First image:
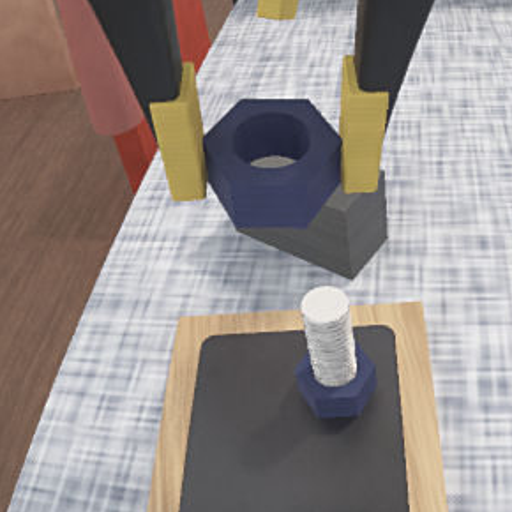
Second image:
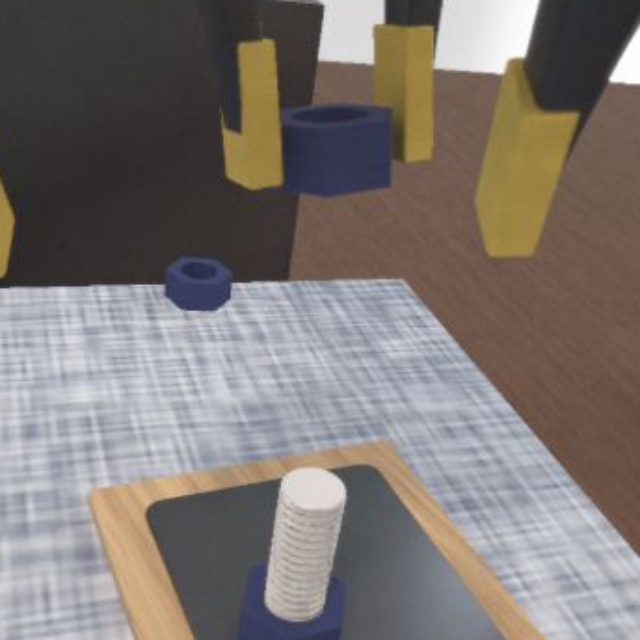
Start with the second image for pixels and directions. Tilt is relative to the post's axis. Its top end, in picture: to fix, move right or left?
right
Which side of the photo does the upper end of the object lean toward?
The left.
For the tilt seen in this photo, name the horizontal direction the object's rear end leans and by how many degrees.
Left, 10.7°
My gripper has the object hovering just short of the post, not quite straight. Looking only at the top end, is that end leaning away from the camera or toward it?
Away from the camera.
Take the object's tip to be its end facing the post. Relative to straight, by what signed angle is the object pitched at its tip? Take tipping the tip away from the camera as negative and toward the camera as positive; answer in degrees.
+4.9°
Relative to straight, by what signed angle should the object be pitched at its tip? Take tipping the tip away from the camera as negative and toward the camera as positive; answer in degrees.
-4.9°
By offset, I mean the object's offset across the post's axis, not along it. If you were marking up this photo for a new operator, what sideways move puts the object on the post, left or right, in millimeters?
Right, 8.6 mm
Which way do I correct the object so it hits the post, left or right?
right
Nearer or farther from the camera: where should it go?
nearer
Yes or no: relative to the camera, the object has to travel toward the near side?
Yes
